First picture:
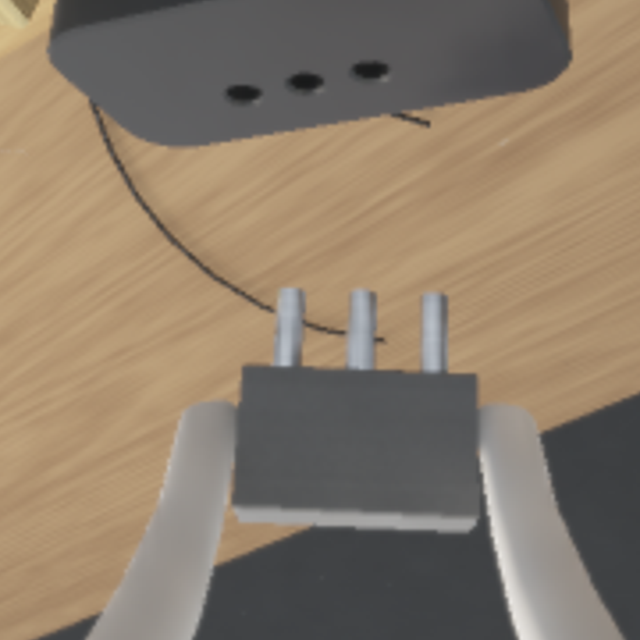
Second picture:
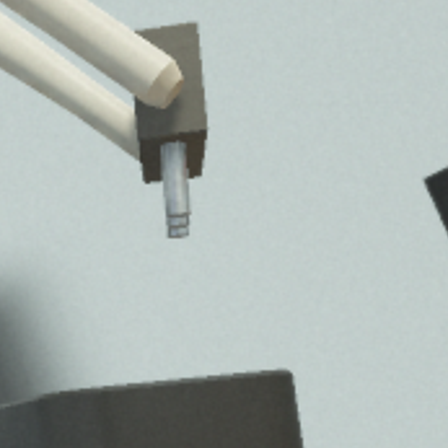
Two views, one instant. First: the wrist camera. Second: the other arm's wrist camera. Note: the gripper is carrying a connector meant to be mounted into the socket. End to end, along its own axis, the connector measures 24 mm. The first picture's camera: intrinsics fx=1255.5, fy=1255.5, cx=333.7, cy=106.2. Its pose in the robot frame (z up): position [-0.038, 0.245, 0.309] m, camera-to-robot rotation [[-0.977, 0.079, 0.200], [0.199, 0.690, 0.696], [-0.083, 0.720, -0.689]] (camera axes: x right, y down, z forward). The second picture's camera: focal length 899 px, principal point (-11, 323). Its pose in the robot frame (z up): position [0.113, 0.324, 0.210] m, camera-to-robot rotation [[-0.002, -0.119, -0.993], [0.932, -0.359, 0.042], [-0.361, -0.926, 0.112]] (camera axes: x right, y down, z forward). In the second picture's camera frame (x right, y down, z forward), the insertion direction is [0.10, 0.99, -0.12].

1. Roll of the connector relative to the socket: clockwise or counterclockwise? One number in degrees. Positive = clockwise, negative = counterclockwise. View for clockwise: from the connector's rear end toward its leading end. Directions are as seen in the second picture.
21

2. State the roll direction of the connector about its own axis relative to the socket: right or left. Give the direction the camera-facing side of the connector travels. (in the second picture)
left

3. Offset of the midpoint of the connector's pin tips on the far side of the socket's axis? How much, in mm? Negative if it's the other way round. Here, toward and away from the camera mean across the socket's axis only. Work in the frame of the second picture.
7.0

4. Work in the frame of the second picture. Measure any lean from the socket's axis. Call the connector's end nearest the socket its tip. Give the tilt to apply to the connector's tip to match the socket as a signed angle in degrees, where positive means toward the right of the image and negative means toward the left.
+2°

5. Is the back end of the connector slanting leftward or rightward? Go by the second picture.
It slants rightward.

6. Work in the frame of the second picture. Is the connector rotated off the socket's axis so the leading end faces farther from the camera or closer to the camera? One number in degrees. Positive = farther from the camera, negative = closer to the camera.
1
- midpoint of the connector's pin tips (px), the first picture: (362, 294)
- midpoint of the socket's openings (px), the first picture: (306, 84)
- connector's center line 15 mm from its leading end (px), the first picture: (357, 428)
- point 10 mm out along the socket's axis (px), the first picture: (303, 162)
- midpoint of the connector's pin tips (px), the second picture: (178, 226)
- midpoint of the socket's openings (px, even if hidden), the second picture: (141, 390)
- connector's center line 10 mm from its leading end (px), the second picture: (172, 157)
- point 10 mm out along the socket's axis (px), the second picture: (132, 315)
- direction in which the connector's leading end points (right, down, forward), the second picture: [0.07, 0.99, -0.09]
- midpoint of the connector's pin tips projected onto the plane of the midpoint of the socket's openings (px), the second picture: (199, 385)
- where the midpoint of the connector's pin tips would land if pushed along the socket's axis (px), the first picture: (365, 117)

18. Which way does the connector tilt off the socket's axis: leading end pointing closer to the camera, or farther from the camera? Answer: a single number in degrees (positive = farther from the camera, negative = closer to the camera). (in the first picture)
-2

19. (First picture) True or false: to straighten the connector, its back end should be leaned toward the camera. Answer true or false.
true
